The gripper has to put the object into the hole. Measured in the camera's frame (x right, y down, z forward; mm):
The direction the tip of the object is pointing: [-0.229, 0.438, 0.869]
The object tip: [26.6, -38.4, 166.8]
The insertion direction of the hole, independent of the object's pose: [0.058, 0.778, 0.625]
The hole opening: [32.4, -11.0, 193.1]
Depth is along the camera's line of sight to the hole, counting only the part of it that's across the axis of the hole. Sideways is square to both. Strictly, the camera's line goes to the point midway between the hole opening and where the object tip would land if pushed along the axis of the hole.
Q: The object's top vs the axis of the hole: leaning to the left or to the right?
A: Right
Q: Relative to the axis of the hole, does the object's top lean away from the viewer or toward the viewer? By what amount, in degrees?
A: Toward, 22.2°
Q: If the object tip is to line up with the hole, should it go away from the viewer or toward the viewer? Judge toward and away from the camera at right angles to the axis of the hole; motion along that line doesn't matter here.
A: Away
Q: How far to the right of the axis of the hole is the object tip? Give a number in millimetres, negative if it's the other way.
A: -3
